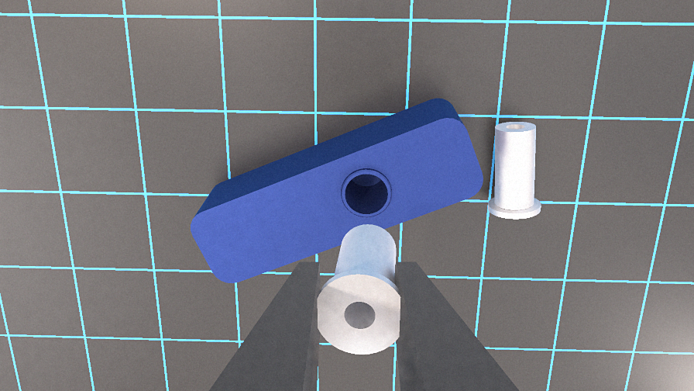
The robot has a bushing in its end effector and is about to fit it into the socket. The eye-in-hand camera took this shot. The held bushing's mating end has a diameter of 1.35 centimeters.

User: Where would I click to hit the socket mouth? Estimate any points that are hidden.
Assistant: (366, 194)
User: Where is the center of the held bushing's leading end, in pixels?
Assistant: (368, 249)
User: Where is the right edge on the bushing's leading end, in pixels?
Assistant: (396, 250)
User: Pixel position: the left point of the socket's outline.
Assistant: (344, 194)
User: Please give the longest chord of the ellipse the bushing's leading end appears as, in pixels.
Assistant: 55 px
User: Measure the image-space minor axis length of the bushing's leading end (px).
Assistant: 50 px
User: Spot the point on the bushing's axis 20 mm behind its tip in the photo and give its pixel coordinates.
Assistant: (363, 290)
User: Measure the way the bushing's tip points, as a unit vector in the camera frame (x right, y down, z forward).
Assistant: [0.09, -0.35, 0.93]
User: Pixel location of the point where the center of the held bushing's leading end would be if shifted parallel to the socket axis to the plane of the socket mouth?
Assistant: (367, 181)
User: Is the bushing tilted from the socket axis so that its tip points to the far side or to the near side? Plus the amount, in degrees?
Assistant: far side, 1°
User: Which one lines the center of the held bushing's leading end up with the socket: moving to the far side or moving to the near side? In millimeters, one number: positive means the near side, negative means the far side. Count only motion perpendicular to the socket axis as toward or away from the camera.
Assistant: -4.3
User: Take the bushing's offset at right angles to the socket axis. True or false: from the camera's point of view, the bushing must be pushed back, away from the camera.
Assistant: True
